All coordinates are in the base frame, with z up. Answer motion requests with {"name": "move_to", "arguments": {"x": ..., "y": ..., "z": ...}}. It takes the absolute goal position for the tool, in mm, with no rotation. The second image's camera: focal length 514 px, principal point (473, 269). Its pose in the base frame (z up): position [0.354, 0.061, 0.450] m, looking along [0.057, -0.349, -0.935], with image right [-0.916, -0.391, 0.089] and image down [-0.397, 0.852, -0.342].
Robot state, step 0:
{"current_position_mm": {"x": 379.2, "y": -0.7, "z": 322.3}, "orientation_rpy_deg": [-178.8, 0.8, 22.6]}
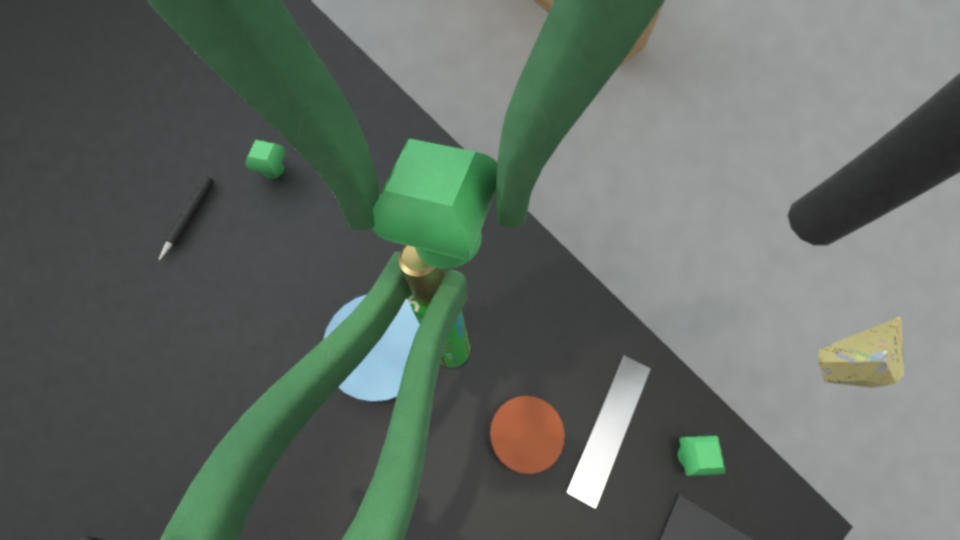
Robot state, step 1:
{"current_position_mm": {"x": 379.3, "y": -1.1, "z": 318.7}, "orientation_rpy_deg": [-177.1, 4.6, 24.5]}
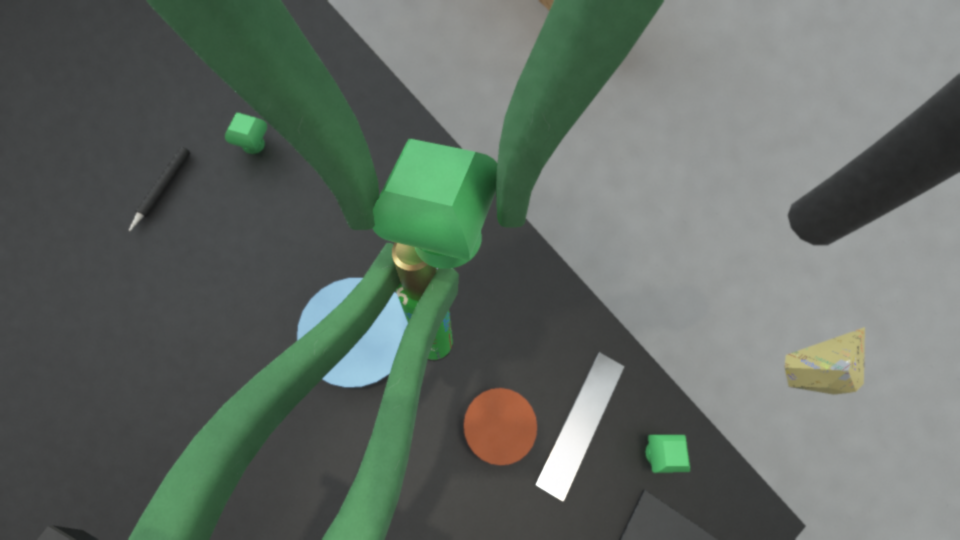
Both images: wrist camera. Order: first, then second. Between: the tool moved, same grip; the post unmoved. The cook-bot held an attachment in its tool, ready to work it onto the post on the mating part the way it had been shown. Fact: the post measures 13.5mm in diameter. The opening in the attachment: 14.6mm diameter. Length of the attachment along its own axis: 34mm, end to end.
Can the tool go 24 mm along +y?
{"name": "move_to", "arguments": {"x": 379.3, "y": 22.9, "z": 318.7}}

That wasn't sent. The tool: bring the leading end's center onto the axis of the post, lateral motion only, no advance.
{"name": "move_to", "arguments": {"x": 388.6, "y": 5.9, "z": 317.9}}

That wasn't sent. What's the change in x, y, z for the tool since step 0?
{"x": 0.1, "y": -0.4, "z": -3.6}
